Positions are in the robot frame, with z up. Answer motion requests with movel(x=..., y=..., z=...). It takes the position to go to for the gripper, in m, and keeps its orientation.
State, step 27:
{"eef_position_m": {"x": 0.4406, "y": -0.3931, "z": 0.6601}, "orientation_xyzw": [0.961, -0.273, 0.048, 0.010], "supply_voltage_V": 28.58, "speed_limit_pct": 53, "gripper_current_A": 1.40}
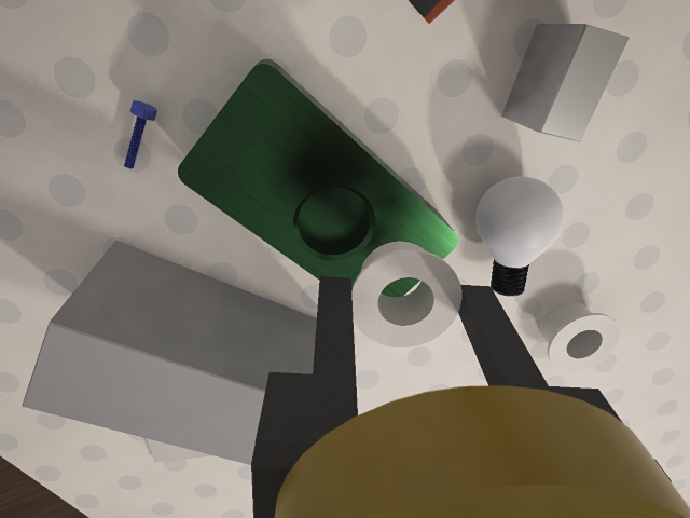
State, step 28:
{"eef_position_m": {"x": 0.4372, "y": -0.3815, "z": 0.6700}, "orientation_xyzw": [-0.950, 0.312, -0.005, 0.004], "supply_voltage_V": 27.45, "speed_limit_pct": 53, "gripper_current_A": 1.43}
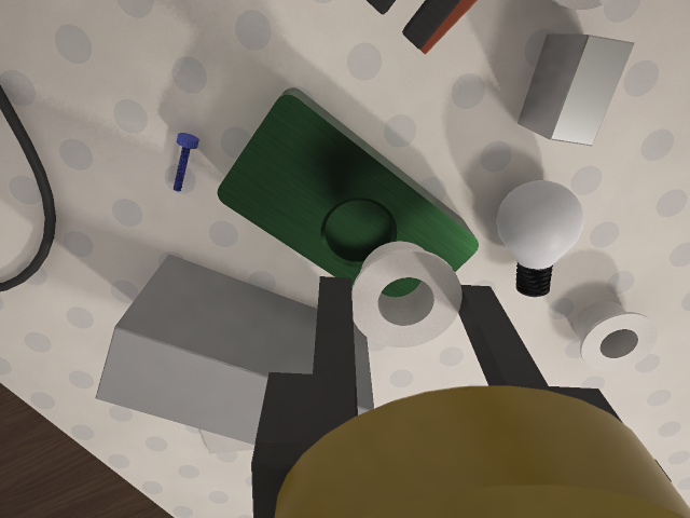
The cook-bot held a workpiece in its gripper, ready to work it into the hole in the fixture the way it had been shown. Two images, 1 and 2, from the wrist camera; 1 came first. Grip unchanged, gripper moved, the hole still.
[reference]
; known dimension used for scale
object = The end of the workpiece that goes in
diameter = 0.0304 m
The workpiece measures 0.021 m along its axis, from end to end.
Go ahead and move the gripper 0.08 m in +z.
movel(x=0.4372, y=-0.3815, z=0.7500)
